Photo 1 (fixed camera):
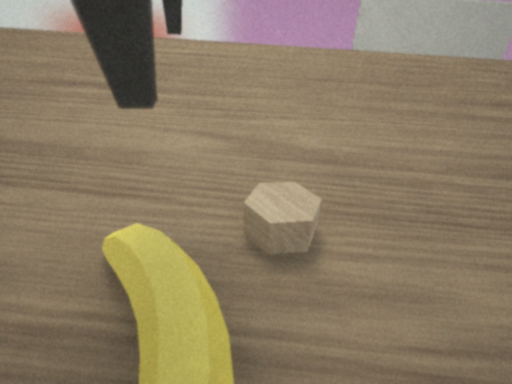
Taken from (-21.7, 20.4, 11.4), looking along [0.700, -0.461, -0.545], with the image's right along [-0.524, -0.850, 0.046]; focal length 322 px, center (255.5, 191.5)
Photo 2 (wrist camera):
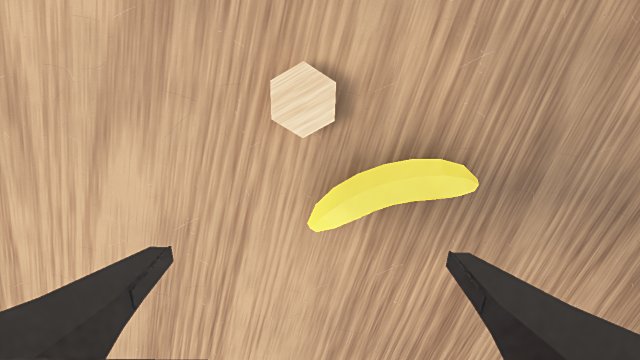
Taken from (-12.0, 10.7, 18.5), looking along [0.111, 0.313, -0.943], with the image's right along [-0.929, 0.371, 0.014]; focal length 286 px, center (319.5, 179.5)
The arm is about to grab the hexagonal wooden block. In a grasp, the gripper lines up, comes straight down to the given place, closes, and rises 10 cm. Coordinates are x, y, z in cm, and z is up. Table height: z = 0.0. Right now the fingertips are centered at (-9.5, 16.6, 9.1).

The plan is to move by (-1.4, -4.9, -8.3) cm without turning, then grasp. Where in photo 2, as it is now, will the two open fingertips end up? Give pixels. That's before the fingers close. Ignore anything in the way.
(214, 99) and (391, 105)

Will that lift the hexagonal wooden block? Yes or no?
Yes
